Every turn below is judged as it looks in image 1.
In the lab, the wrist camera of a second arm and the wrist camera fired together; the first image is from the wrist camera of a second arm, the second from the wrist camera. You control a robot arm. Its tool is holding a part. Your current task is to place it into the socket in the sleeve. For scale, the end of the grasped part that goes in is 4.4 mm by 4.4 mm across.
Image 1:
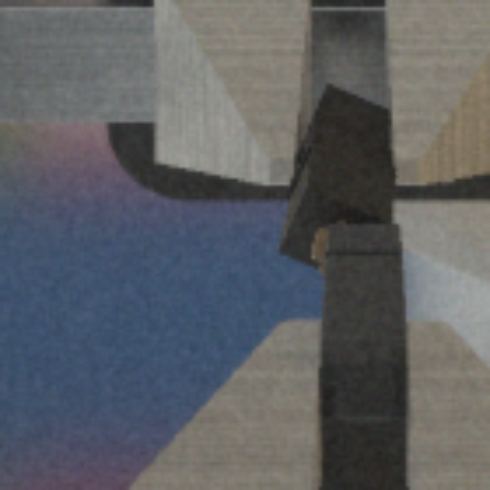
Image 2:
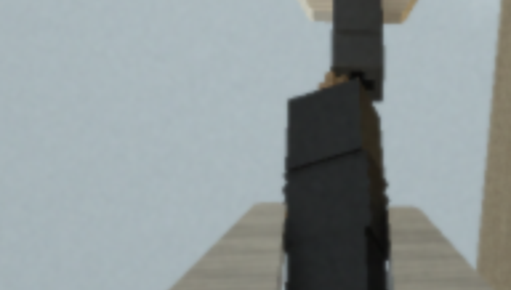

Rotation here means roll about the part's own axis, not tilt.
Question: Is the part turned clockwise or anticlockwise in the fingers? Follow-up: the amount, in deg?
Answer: Clockwise, 23°
